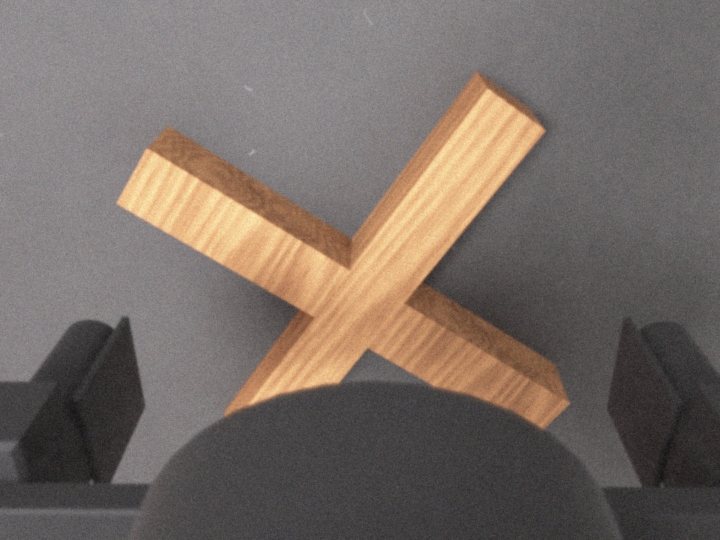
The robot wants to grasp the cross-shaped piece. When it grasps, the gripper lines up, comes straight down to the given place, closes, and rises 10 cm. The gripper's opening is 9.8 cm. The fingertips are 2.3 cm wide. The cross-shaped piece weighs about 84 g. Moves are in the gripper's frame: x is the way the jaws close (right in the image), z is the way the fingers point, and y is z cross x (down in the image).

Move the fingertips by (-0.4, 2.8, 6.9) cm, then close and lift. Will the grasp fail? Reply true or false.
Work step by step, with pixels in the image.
Open fingertips: (204, 309) and (518, 310)
Their height above the table: 2.7 cm
Way in: clear.
Between the pads: nothing. They close 0.4 cm short of it.
Answer: true

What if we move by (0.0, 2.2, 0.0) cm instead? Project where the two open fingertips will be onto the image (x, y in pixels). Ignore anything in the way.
(155, 442) and (600, 445)

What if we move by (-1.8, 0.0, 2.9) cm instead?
(102, 293) and (504, 293)
